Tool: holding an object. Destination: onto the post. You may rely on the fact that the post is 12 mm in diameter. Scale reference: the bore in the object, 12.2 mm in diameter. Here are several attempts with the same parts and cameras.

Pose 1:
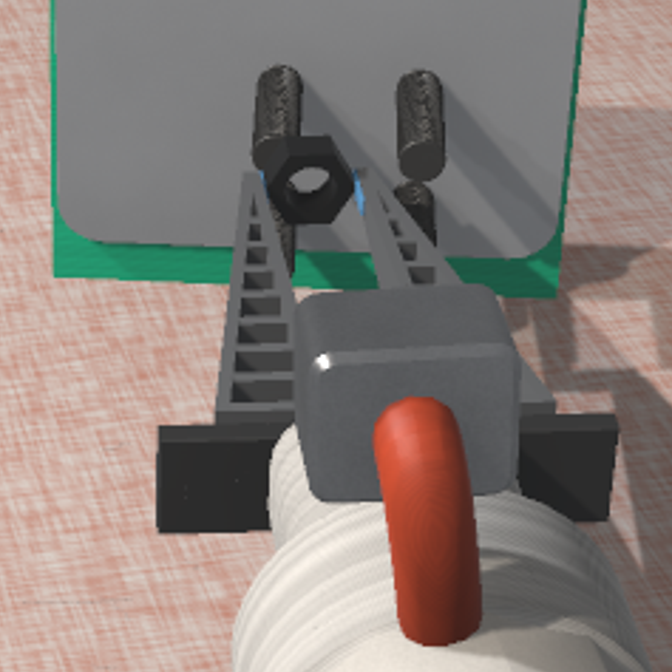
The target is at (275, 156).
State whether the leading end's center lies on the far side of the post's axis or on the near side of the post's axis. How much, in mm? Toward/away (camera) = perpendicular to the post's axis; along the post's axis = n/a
Far side, 1.8 mm

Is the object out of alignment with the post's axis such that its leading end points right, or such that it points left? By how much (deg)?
Left, 8°

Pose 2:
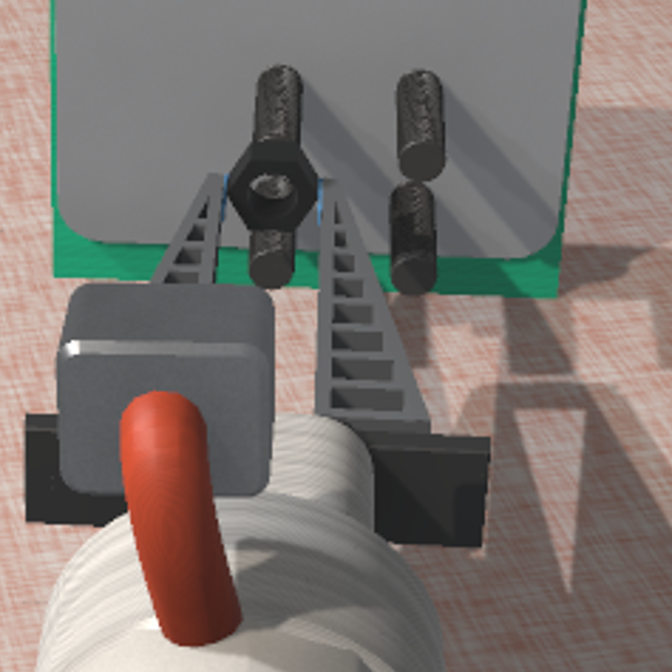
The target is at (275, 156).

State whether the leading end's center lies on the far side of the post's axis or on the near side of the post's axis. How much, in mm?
0.0 mm

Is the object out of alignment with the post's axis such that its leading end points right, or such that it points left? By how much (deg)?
0°

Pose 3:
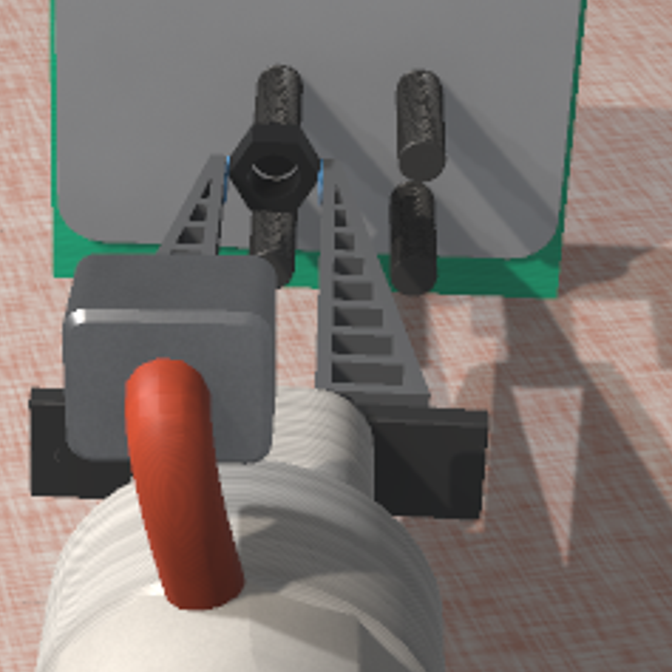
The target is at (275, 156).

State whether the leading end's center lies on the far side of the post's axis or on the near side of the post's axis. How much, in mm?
0.0 mm

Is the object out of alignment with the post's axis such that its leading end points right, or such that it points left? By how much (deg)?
0°

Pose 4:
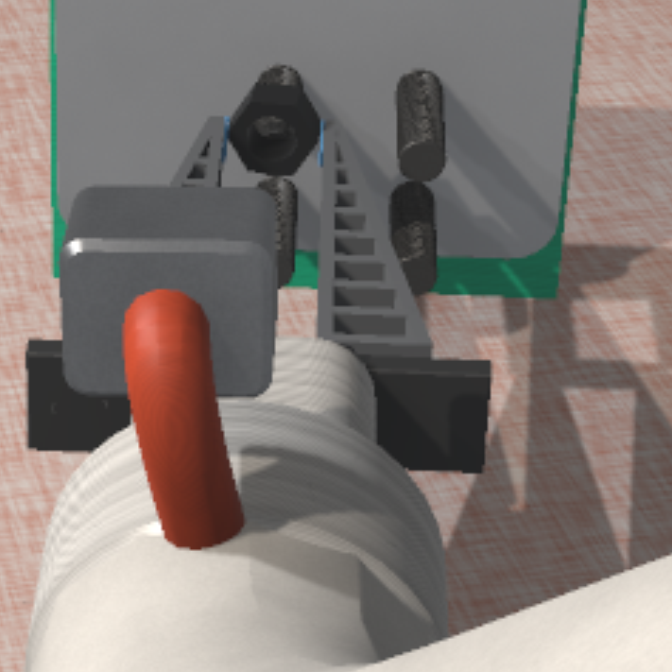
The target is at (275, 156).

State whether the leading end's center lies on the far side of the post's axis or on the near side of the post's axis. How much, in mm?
Near side, 11.1 mm

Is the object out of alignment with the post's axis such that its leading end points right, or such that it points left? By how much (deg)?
Right, 6°

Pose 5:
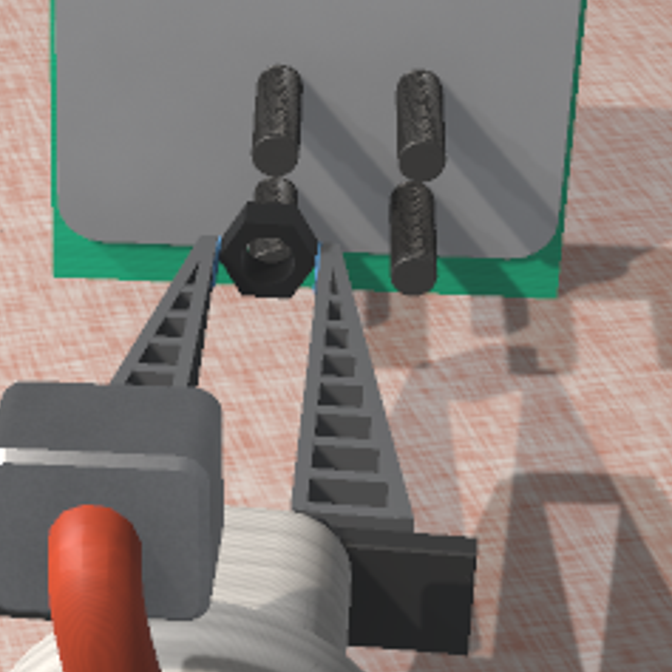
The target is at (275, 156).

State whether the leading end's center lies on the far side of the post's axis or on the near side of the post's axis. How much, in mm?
Near side, 4.5 mm

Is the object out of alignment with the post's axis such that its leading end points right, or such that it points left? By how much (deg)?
Right, 2°

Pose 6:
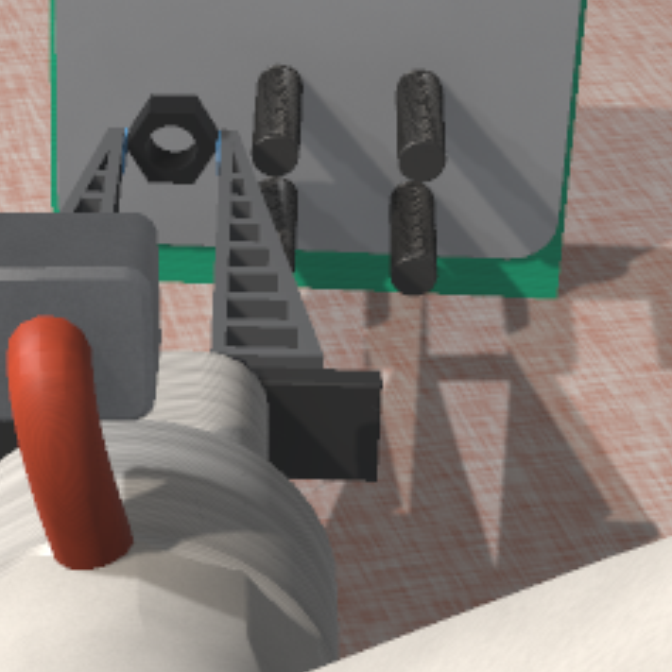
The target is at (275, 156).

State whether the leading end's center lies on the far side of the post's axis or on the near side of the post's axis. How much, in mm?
Near side, 4.9 mm

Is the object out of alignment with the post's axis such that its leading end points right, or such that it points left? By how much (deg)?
0°

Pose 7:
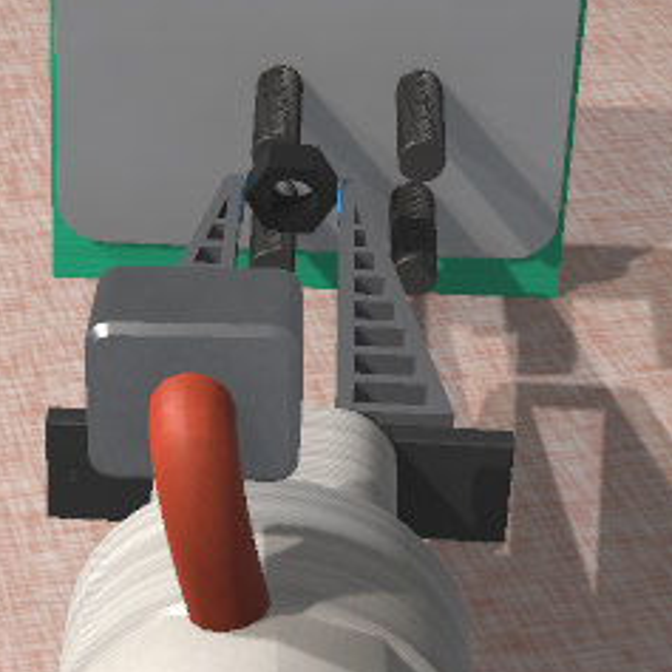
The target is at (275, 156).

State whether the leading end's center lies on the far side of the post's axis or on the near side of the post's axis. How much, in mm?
Near side, 0.3 mm

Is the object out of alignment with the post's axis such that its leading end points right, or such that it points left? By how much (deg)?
Right, 2°

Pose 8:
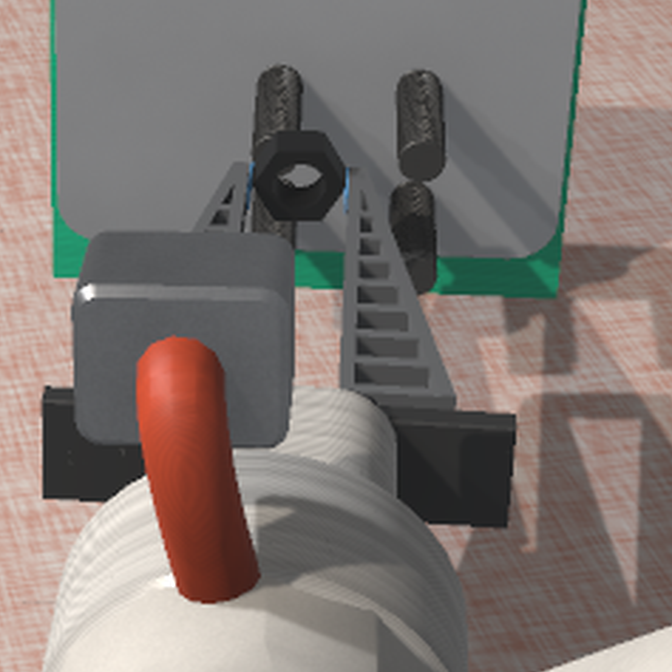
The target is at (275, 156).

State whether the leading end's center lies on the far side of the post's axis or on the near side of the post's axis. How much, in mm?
Near side, 5.7 mm

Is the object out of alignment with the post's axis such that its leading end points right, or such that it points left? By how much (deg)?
Left, 2°
